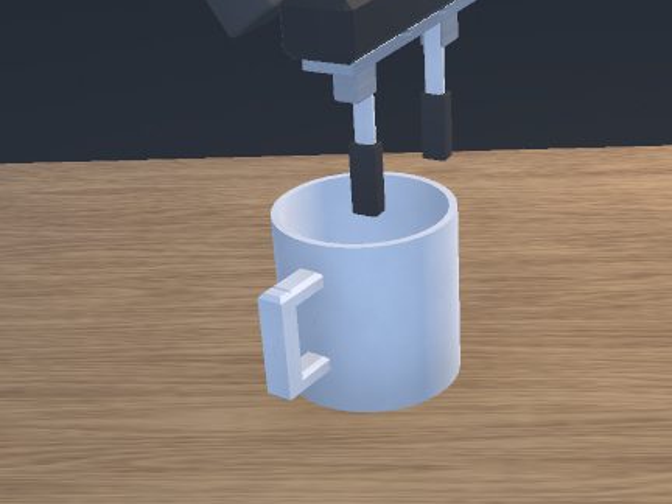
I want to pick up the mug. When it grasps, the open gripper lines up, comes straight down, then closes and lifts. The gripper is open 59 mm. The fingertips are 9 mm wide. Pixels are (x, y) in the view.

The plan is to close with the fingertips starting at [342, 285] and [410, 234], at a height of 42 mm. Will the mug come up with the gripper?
Yes
